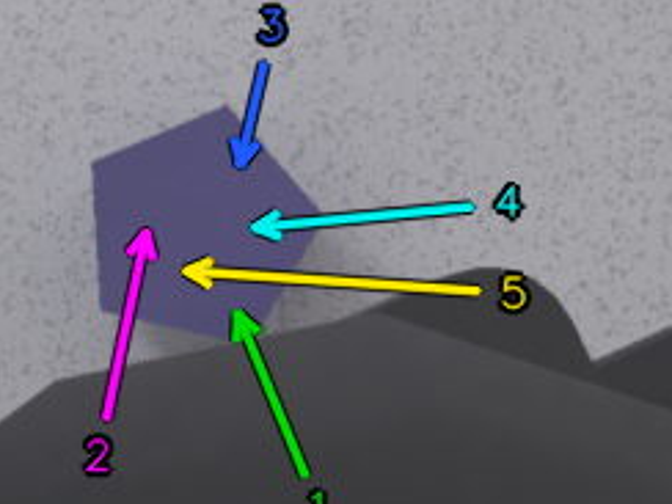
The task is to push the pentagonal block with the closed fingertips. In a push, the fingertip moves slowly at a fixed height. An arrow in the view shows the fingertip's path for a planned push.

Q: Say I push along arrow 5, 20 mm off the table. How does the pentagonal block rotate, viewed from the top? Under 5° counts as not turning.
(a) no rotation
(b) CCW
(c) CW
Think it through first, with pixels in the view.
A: The push goes from (476, 291) to (186, 271).
In the view, it goes mostly left.
The center of mass is at (204, 232).
The push's line passes below the center of mass.
Pushing left, below the center of mass, turns it clockwise.
Answer: c
